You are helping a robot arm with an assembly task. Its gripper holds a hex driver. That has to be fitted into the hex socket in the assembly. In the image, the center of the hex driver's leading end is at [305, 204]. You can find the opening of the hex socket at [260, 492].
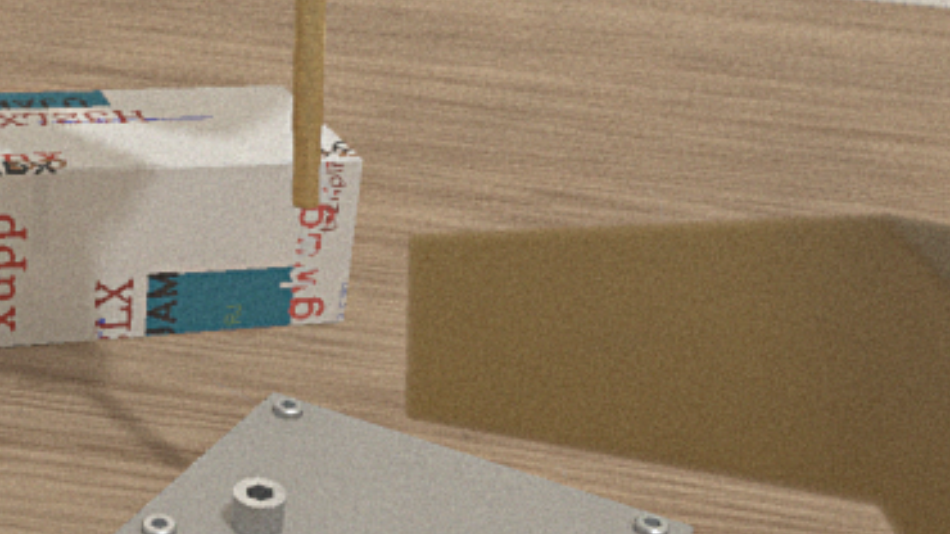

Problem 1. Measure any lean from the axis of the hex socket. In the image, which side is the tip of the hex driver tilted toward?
Right

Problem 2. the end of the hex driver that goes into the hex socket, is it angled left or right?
right

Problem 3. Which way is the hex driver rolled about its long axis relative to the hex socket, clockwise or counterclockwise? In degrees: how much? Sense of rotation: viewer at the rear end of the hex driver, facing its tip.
Can't tell exactly from this view: somewhere between 8° clockwise and 32° counterclockwise. A closer look or another angle would help.

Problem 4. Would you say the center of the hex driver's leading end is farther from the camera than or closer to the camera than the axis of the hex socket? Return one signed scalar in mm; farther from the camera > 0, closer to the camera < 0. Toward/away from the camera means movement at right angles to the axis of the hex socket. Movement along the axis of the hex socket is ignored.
1.3

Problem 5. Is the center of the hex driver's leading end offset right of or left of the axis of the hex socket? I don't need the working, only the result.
Right

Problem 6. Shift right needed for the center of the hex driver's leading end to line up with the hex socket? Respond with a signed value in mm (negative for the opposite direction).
-2.2

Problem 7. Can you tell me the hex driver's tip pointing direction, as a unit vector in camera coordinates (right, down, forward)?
[0.00, 0.90, 0.44]

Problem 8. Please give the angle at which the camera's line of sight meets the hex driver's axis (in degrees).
69°

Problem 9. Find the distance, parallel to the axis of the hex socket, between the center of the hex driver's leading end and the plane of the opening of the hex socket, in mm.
44.6 mm

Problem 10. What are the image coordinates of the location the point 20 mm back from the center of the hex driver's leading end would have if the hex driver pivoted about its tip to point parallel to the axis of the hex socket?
[320, 56]

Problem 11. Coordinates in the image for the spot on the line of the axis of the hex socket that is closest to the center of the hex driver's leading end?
[287, 206]

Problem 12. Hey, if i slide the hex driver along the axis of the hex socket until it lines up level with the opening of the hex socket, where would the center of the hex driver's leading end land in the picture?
[275, 489]
